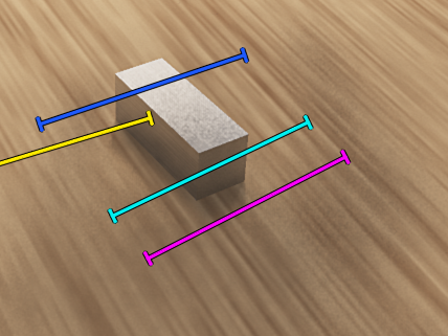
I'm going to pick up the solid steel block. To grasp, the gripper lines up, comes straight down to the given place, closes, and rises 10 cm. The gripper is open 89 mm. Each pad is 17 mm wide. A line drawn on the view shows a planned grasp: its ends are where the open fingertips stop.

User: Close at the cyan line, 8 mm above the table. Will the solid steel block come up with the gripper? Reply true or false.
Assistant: true
